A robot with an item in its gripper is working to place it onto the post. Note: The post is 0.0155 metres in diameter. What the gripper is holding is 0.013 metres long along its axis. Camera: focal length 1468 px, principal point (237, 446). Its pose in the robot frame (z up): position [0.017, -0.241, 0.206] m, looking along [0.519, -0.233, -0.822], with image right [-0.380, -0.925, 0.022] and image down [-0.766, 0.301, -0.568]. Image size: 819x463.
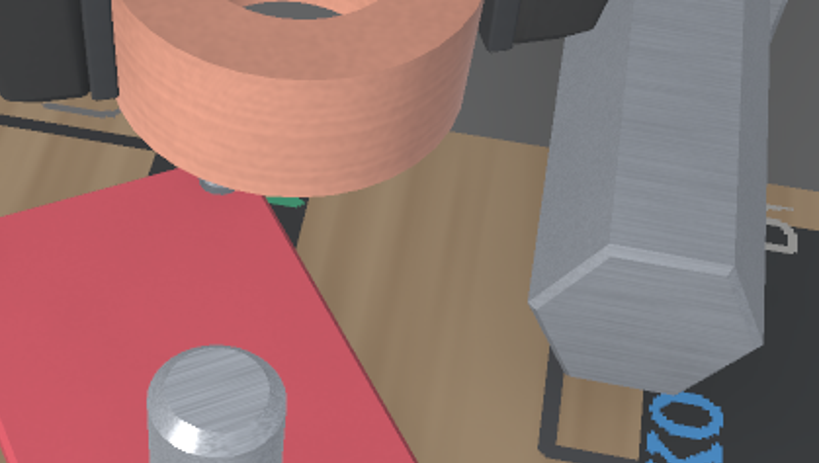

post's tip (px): (217, 388)
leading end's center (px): (287, 68)
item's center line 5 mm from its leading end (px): (291, 22)
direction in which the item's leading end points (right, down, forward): [-0.03, 0.55, 0.84]
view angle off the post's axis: 36.9 degrees
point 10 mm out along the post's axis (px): (218, 330)
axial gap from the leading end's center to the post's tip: 44.1 mm
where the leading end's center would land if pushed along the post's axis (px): (267, 382)
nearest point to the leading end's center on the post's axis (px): (222, 74)
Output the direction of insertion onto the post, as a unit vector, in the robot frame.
[0.00, 0.00, -1.00]
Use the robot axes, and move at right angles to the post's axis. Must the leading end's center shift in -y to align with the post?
no
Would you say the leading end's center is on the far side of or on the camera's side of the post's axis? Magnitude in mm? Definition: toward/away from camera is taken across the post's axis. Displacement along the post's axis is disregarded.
far side, 1.1 mm
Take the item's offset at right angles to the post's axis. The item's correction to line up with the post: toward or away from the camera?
Toward
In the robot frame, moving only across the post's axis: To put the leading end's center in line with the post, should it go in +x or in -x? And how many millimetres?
+x, 1.2 mm
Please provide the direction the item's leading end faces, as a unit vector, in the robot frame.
[0.03, 0.00, -1.00]
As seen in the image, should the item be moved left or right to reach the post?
Left
